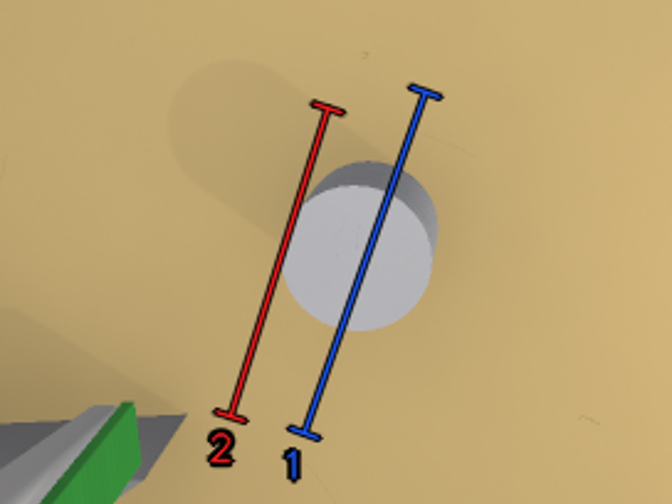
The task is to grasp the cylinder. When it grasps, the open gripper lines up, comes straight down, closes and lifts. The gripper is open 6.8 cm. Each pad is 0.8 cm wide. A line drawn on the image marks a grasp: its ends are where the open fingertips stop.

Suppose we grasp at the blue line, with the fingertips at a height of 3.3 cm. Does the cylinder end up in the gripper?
No.
